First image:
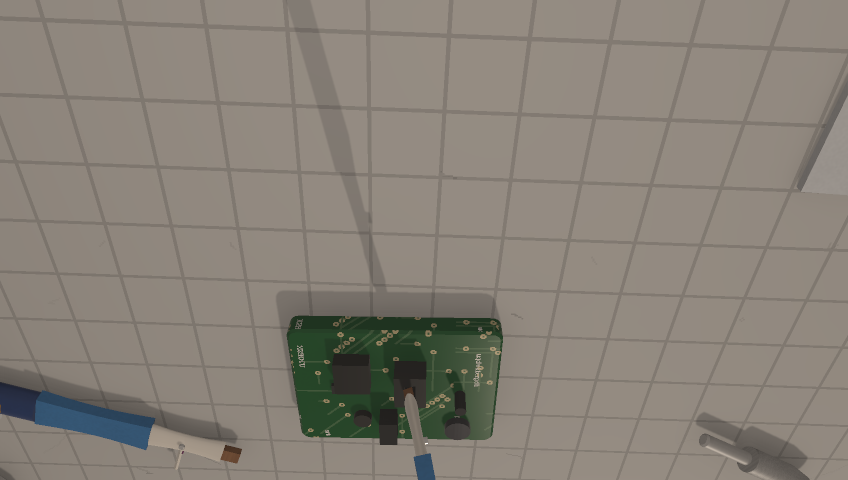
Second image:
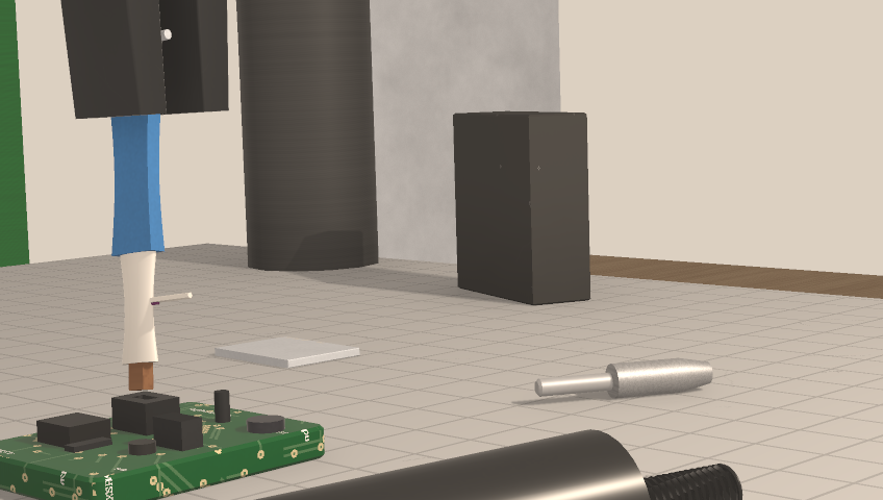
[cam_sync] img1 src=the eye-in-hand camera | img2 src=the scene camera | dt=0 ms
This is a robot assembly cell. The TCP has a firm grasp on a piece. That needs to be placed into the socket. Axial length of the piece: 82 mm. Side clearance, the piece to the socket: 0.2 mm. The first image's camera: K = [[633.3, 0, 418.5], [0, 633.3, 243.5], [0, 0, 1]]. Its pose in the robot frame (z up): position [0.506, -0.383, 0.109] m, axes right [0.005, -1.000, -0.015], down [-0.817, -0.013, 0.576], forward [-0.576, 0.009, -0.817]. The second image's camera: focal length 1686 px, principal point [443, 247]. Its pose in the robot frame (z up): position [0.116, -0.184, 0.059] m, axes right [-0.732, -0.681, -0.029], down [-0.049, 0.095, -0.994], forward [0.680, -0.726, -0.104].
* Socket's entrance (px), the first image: [409, 393]
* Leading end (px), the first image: [408, 394]
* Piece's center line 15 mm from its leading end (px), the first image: [417, 435]
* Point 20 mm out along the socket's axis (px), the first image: [407, 460]
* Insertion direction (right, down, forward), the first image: [0.01, -0.58, 0.82]
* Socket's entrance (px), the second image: [145, 397]
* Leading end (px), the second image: [140, 390]
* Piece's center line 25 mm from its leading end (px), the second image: [138, 262]
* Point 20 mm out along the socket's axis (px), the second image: [140, 295]
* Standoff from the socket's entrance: 1.4 mm
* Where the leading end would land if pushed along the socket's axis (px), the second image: [140, 396]
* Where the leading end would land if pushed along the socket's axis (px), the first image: [408, 390]
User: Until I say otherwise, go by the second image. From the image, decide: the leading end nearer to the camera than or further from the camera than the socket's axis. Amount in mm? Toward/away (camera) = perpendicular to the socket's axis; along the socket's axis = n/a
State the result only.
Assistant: Further, 0.7 mm
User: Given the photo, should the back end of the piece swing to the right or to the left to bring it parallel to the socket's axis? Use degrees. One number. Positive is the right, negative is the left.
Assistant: -1.7
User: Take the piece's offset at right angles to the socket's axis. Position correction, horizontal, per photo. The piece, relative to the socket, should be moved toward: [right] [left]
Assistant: Right
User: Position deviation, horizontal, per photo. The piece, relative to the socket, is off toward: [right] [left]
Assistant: Left
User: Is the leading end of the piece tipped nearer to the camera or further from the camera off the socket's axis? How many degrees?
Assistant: Nearer, 13.5°
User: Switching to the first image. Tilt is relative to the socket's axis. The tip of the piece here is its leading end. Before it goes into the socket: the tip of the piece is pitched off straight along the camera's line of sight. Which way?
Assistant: Away from the lens
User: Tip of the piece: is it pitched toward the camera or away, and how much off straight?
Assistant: Away, 10.1°
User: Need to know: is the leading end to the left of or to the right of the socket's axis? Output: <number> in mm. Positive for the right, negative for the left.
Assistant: -0.3
